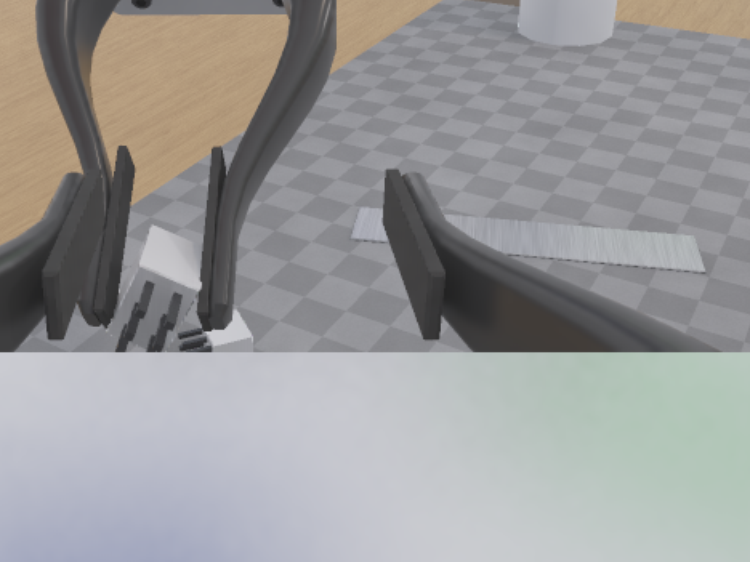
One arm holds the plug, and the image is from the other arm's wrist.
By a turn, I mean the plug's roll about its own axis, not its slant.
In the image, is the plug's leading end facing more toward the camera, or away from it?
Toward

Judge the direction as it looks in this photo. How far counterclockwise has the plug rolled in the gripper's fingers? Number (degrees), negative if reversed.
-27
